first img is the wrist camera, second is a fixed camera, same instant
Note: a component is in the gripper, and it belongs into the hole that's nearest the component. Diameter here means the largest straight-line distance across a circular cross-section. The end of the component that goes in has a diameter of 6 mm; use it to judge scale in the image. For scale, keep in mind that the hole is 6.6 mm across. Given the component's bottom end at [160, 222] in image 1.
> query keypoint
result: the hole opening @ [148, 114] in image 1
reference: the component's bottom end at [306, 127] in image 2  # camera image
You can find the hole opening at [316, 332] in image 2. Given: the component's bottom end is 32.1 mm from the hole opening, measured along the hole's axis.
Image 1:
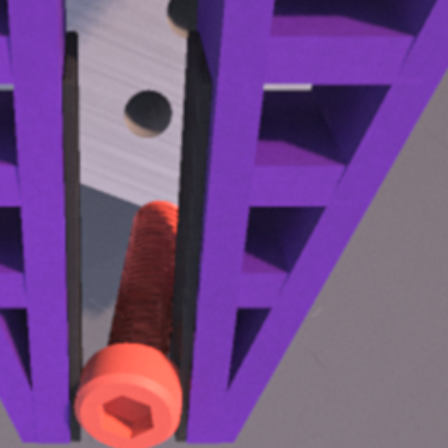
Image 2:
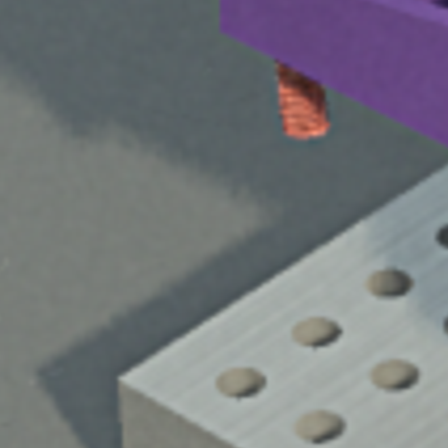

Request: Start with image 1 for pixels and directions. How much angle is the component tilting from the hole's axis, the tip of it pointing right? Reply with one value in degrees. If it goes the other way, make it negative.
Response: 9
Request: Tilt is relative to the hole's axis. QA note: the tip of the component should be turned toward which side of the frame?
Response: Left
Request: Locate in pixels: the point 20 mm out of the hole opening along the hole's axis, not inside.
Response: [154, 176]
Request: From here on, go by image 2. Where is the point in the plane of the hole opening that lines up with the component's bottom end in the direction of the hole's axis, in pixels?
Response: [315, 332]
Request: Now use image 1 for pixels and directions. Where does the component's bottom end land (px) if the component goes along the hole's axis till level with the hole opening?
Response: [148, 114]
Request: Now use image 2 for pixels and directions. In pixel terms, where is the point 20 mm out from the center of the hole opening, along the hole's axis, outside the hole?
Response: [310, 206]
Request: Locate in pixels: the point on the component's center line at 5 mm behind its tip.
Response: [302, 91]
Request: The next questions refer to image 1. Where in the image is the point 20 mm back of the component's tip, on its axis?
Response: [139, 339]
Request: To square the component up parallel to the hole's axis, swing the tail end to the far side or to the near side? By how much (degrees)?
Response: 6° to the near side
